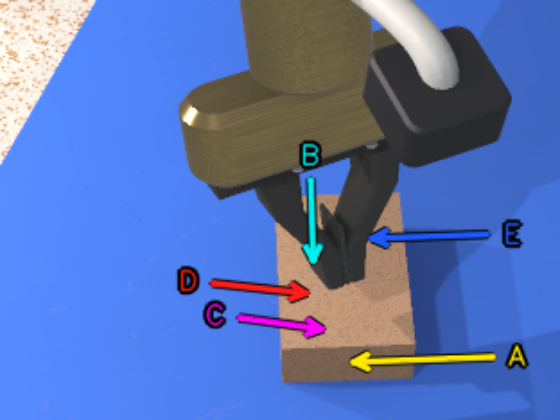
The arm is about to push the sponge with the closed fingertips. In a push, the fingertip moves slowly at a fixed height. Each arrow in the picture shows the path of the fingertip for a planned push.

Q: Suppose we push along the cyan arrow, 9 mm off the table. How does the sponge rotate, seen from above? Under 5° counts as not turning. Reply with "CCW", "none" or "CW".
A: CCW
